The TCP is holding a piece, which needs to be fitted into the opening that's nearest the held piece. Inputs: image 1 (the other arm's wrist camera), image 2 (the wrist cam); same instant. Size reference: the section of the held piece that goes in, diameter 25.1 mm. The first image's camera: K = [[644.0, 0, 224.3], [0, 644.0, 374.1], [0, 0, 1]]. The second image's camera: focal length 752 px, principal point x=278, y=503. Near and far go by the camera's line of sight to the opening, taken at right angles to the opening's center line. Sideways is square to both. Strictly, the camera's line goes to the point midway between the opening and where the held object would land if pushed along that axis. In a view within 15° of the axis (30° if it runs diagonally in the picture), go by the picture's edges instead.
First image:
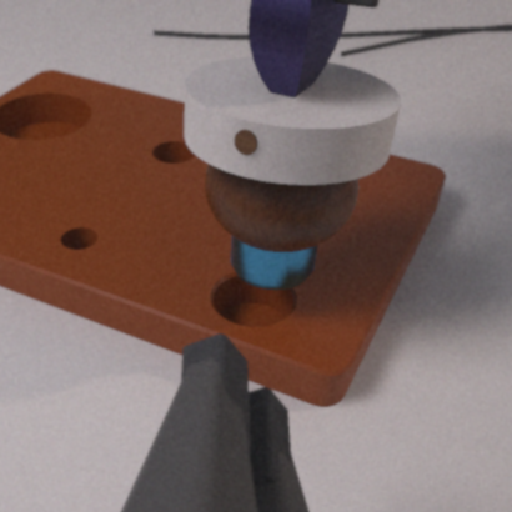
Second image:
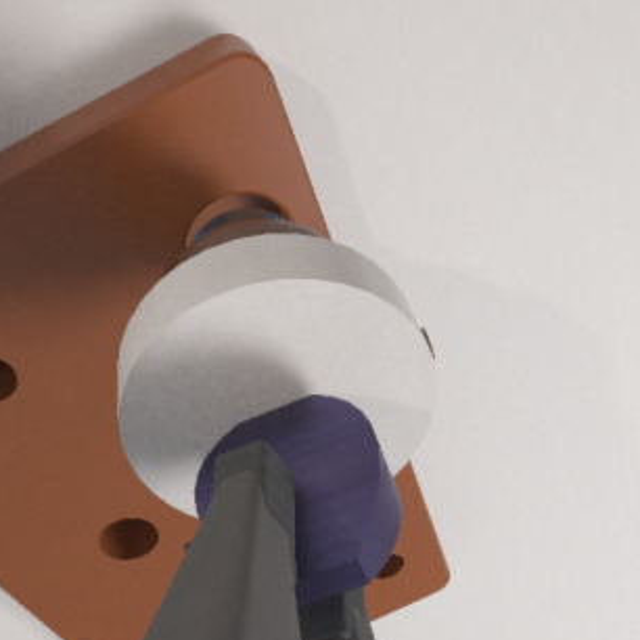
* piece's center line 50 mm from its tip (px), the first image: x=291, y=95
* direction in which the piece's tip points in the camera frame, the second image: [-0.15, -0.73, 0.66]
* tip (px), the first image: x=271, y=268
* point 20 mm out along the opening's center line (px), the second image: x=261, y=294
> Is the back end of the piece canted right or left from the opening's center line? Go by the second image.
left
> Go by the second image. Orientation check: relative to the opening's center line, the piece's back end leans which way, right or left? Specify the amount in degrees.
left, 7°
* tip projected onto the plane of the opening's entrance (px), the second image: x=231, y=233
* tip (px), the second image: x=243, y=259
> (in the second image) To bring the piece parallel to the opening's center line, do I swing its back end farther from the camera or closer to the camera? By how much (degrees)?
closer, 1°
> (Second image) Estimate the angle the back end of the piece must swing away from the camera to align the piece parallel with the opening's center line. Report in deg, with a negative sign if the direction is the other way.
-1
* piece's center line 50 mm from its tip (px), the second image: x=279, y=415
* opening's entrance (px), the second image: x=241, y=251
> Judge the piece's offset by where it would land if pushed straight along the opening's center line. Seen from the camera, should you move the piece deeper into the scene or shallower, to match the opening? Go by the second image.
Deeper
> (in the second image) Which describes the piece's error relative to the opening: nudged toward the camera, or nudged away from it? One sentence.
It's nudged toward the camera.
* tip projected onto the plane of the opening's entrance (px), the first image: x=268, y=301
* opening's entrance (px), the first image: x=253, y=297
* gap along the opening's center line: 13 mm
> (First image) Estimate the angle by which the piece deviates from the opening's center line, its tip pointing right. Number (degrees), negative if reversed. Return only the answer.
-1
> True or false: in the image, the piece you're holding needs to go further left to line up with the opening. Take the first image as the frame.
True
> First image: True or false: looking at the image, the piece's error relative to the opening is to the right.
True
